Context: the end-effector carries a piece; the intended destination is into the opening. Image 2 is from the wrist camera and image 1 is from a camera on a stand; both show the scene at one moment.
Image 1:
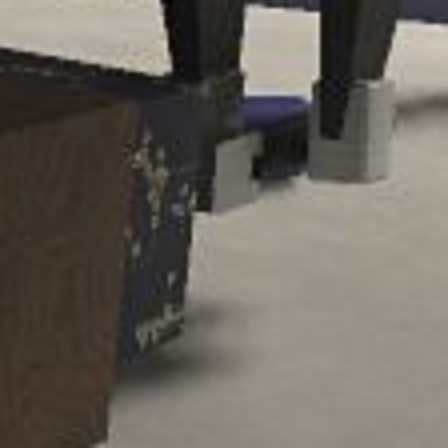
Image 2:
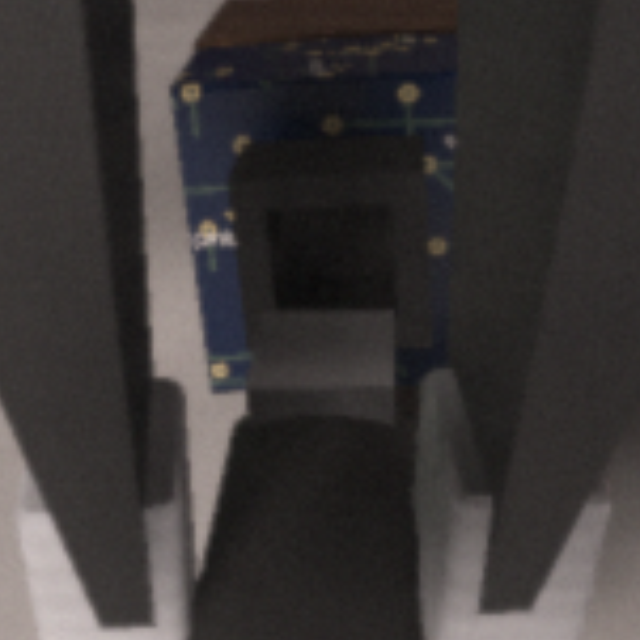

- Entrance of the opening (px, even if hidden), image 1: [143, 160]
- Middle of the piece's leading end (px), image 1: [183, 174]
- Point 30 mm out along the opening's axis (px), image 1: [235, 133]
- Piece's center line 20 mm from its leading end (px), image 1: [243, 156]
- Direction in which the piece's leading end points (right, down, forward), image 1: [-0.58, 0.21, -0.79]
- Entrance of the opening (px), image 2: [333, 264]
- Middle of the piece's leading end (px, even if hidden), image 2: [330, 366]
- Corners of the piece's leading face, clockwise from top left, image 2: [266, 312], [390, 310], [392, 417], [274, 419]
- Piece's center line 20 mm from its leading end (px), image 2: [318, 485]
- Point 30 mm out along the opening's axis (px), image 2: [315, 412]
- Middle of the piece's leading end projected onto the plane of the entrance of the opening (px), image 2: [337, 304]
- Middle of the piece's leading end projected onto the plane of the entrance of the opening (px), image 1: [140, 188]
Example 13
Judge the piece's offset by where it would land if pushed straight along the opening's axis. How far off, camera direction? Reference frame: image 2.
4.2 mm too far from the camera.
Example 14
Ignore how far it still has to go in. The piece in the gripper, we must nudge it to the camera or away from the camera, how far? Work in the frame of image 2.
To the camera, 4.2 mm.
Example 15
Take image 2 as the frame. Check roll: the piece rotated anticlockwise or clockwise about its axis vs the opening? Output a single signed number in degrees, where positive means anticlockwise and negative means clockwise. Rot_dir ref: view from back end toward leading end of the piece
-1.6
